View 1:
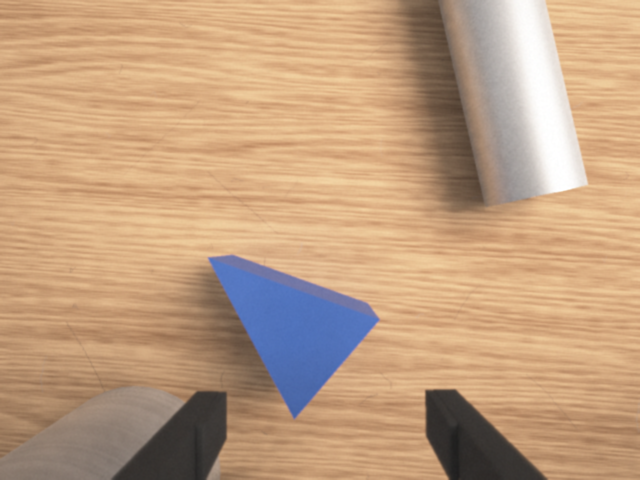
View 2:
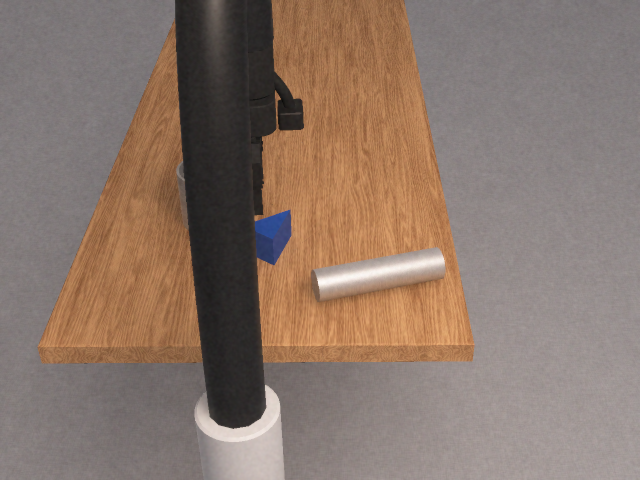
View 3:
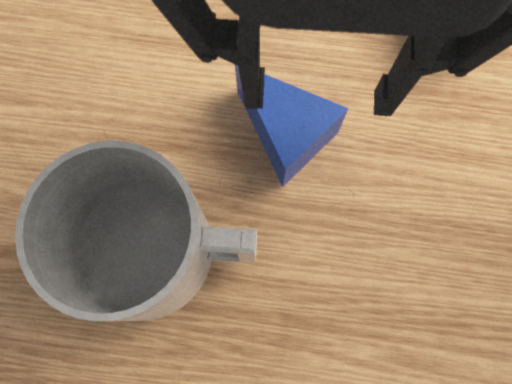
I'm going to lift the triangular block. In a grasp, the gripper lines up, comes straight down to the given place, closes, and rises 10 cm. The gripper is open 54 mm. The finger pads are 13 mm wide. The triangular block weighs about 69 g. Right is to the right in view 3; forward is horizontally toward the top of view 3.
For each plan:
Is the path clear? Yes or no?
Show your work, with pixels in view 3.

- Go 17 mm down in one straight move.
Path of the gripper's tip: (318, 100) to (314, 113)
Height above the table: 90 mm to 73 mm
Nothing is in the way.
Answer: Yes
